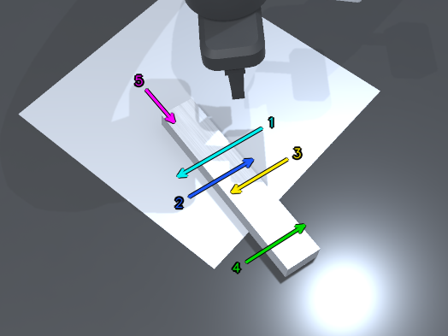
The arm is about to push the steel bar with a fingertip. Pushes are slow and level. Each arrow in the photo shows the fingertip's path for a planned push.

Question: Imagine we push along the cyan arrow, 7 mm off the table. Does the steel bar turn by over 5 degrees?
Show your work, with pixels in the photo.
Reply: The push goes from (261, 128) to (178, 176).
In the photo, it goes mostly left.
The center of mass is at (235, 182).
The push's line passes above the center of mass.
Pushing left, above the center of mass, turns it counterclockwise.
Answer: Yes
